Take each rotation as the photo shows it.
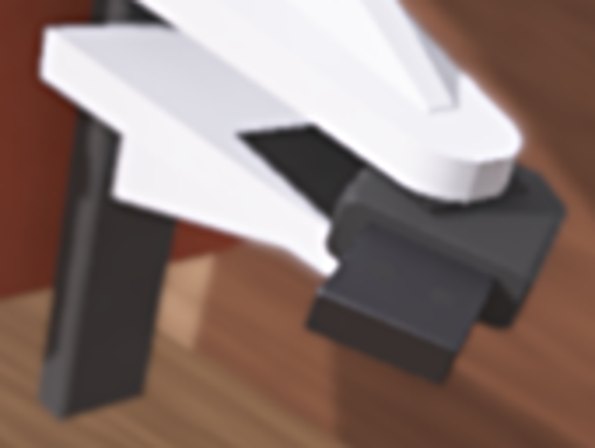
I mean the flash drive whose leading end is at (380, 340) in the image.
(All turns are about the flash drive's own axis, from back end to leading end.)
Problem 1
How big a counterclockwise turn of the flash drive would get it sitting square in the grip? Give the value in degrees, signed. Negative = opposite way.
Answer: 5

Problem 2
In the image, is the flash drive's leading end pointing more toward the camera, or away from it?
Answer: toward
